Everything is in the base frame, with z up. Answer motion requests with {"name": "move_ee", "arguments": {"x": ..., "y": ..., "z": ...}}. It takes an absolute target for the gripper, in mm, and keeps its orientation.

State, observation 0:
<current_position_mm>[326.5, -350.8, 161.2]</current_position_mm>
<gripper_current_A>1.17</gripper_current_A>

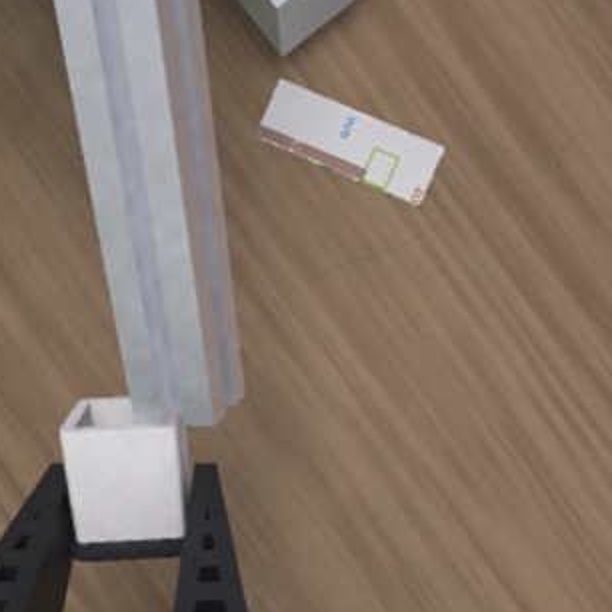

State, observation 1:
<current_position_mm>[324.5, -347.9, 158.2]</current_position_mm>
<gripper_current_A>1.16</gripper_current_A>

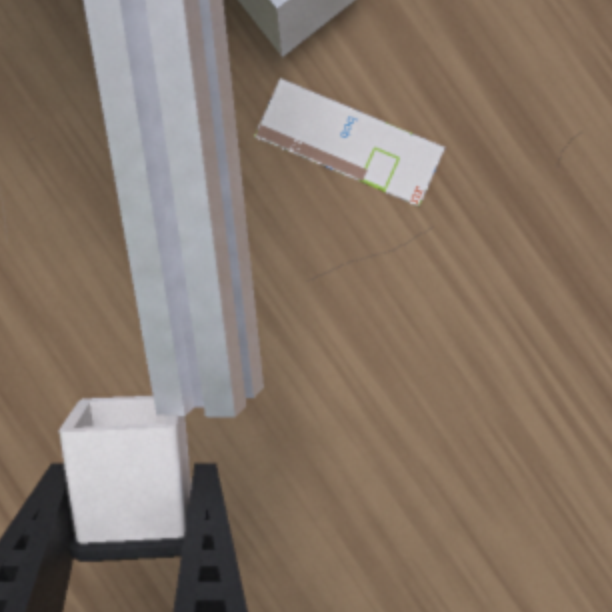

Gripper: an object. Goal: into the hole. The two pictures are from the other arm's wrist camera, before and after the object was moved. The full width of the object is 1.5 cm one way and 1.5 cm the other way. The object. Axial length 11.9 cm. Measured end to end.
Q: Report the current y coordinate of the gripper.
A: -347.9 mm

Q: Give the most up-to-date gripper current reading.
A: 1.16 A
